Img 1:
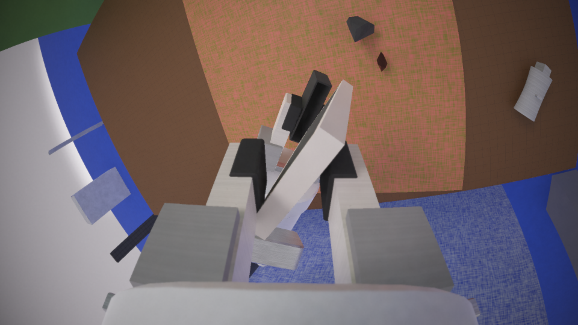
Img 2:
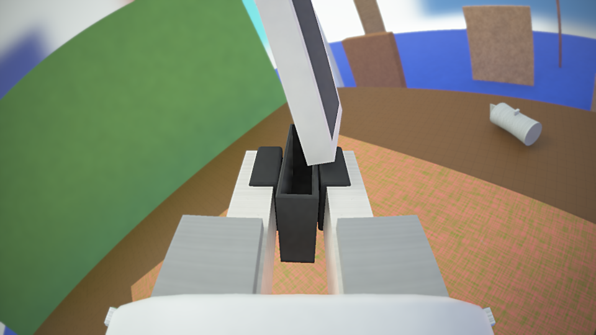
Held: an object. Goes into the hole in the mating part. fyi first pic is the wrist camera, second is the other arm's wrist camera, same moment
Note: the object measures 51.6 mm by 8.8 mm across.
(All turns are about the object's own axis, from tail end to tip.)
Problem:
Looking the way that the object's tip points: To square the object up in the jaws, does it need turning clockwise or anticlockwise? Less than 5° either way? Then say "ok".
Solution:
anticlockwise
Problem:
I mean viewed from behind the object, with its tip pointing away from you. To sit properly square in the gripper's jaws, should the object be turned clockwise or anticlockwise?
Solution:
anticlockwise
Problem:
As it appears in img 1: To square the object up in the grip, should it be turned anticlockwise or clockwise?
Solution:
anticlockwise
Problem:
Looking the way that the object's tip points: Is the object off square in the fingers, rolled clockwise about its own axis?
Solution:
yes
